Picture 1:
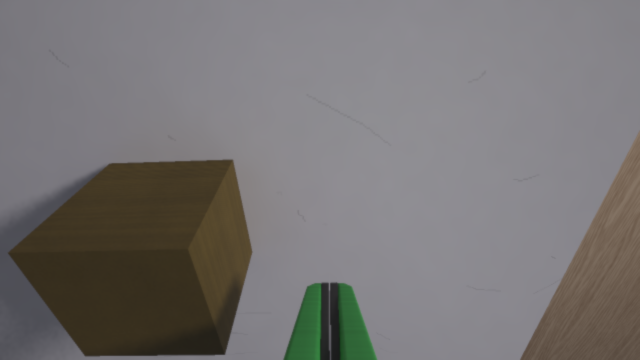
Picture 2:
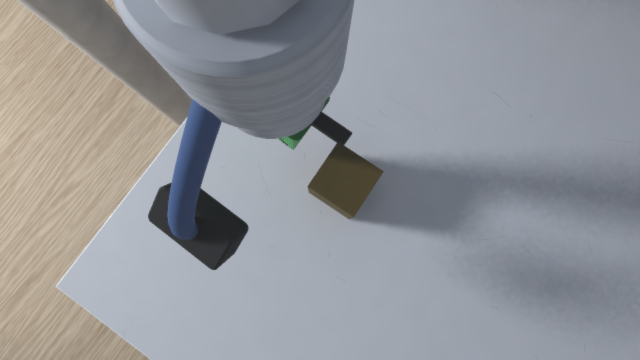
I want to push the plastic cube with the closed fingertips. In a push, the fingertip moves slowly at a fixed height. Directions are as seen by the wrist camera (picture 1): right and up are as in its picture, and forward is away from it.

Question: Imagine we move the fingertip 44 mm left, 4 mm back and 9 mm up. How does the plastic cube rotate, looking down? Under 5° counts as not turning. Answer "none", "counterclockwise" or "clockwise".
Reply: counterclockwise
